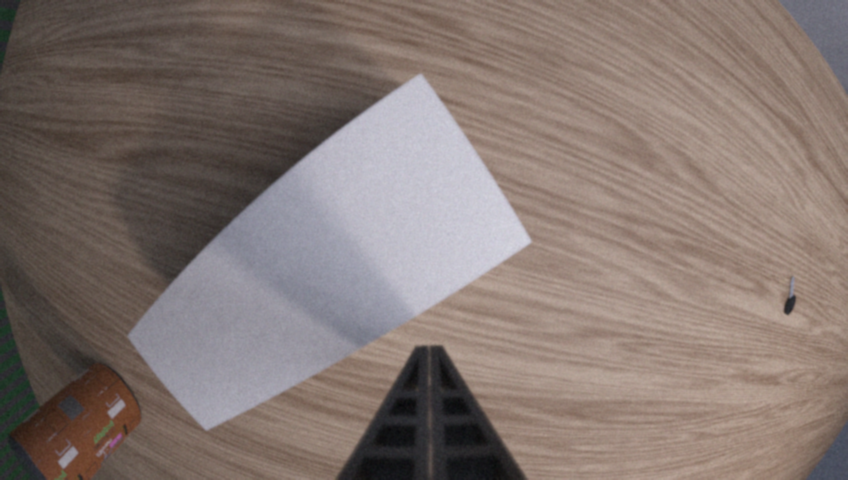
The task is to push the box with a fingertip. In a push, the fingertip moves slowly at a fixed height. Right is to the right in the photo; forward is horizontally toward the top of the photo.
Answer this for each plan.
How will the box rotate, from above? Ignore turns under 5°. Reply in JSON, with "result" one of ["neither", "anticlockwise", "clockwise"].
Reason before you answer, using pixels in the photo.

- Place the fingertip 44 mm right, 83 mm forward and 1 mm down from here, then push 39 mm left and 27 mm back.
Center of mass: [300, 274]
Path: [582, 91] to [447, 178]
The line of the push goes through the center of mass.
That leaves almost no lever to turn it.
Answer: {"result": "neither"}
